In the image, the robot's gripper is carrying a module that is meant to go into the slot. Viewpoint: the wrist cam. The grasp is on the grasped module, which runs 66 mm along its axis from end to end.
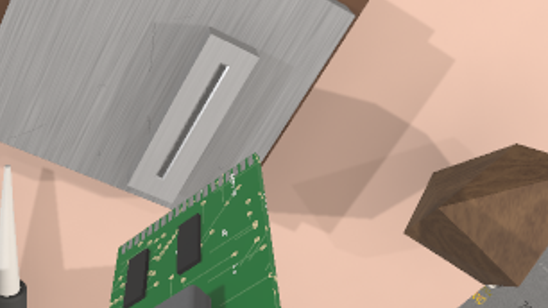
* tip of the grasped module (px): (185, 203)
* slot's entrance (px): (190, 123)
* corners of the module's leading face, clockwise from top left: (118, 246), (254, 152), (259, 157), (123, 251)
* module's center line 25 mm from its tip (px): (183, 277)
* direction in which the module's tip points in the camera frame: [0.02, -0.60, 0.80]
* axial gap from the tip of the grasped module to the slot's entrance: 49 mm
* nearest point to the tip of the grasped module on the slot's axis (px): (203, 221)
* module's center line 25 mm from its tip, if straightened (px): (192, 276)
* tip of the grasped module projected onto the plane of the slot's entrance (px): (176, 109)

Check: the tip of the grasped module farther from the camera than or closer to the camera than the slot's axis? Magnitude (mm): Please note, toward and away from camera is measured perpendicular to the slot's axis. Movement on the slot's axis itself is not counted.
closer, 5 mm

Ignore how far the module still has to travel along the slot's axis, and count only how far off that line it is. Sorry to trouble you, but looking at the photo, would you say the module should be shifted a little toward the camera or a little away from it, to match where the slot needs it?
away

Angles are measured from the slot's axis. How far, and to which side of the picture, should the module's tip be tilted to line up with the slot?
4° to the left

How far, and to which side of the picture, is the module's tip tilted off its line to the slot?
4° to the right

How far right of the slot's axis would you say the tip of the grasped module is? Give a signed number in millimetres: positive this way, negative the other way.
-3

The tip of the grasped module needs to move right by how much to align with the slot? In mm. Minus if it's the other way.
3

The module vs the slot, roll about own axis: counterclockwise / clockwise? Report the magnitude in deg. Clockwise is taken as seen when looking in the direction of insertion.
clockwise, 22°

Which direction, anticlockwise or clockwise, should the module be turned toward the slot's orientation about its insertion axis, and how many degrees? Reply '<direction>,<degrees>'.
anticlockwise,22
